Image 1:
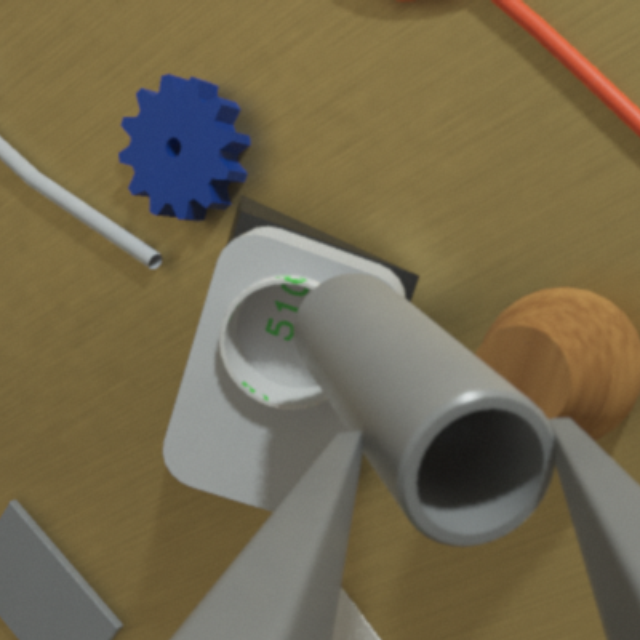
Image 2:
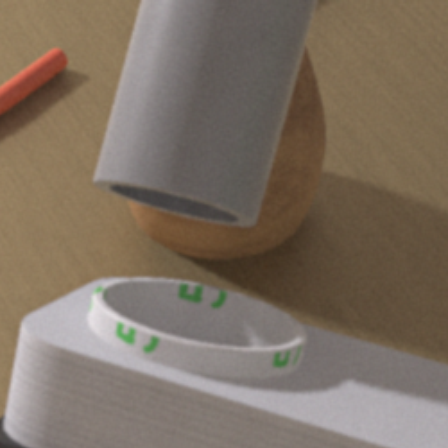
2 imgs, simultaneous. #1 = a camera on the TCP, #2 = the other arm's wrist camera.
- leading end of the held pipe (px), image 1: (351, 330)
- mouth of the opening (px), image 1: (288, 345)
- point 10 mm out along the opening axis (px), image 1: (282, 353)
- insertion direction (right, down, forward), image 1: [-0.07, -0.28, 0.96]
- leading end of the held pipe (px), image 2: (174, 203)
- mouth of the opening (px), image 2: (200, 312)
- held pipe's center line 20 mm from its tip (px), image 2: (202, 99)
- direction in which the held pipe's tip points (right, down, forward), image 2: [-0.26, 0.96, 0.09]
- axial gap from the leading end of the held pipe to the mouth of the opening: 14 mm
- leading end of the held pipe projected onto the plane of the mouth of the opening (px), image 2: (158, 275)
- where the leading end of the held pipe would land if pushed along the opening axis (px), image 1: (356, 319)
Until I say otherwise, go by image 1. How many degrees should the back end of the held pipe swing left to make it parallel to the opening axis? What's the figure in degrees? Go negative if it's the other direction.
19
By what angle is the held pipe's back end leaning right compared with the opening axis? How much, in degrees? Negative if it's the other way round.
19
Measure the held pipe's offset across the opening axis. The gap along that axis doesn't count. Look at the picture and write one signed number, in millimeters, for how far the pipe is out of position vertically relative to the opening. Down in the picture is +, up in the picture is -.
-7 mm
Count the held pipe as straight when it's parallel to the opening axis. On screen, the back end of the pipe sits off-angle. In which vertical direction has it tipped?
Down
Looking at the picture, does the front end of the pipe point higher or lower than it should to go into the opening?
higher
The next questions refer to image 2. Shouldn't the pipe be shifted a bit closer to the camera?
Yes
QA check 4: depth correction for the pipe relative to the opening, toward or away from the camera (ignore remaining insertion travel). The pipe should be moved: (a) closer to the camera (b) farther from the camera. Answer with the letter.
a
